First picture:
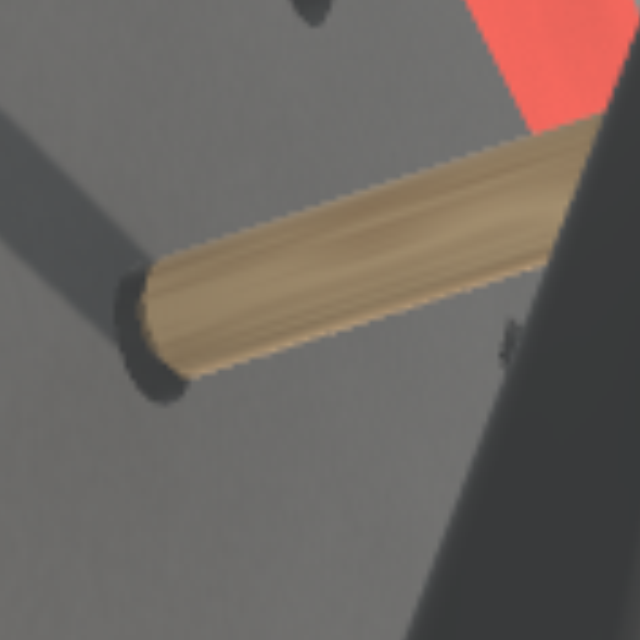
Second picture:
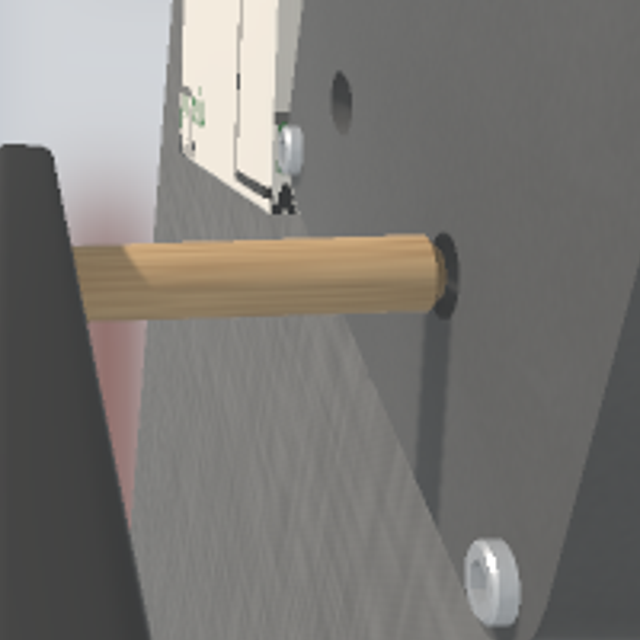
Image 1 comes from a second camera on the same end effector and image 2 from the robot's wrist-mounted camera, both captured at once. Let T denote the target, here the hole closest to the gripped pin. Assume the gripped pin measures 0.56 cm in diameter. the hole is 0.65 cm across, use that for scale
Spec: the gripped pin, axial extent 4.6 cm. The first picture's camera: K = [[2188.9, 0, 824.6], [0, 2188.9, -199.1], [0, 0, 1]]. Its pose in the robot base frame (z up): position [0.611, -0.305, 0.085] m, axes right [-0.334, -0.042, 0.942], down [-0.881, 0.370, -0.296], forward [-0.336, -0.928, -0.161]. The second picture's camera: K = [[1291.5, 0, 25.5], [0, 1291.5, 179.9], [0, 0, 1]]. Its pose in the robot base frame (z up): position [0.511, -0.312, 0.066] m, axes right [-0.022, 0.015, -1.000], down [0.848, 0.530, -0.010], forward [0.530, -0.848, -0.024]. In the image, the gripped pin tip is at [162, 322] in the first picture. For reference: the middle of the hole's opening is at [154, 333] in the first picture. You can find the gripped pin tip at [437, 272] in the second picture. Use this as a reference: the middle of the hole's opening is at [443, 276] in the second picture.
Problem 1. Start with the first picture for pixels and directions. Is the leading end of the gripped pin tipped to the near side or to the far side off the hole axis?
far side
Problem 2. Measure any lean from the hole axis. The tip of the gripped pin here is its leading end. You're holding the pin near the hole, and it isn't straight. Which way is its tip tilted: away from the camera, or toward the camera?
away
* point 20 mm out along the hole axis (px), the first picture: [560, 216]
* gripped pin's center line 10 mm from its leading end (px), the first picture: [356, 259]
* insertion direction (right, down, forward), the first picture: [-0.94, 0.30, 0.16]
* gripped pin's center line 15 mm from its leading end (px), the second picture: [233, 279]
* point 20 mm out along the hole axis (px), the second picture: [169, 273]
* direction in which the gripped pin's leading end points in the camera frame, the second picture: [1.00, -0.03, 0.01]
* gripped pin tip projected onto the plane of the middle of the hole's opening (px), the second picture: [440, 272]
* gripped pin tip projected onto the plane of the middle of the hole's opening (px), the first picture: [157, 323]
